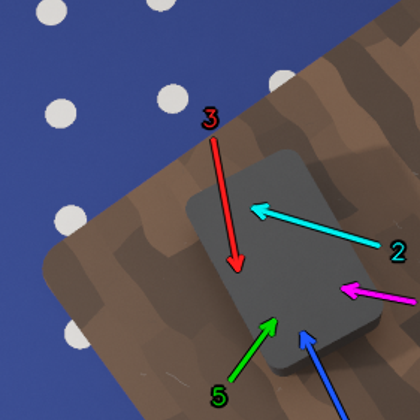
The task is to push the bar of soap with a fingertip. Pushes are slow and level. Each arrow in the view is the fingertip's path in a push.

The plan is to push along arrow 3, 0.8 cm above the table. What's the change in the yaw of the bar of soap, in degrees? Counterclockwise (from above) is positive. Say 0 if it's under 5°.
24
